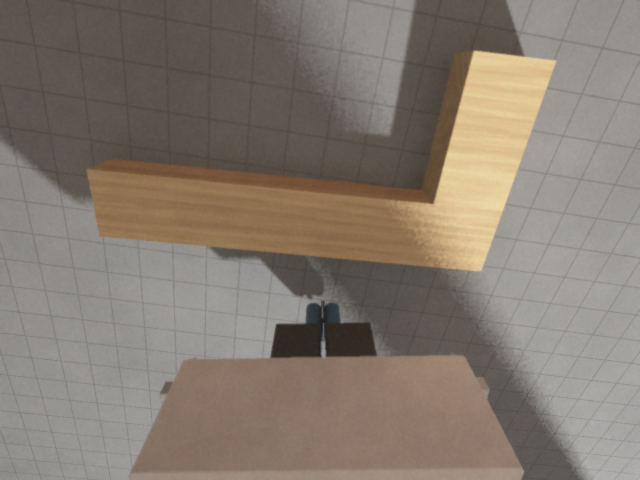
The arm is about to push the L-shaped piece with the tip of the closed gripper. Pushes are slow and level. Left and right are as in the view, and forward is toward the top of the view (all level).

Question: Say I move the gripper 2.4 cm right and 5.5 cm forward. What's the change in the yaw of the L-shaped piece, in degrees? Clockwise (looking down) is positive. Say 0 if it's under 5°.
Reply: -17

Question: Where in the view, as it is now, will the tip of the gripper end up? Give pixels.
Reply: (383, 198)

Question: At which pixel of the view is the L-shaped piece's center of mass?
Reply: (340, 197)
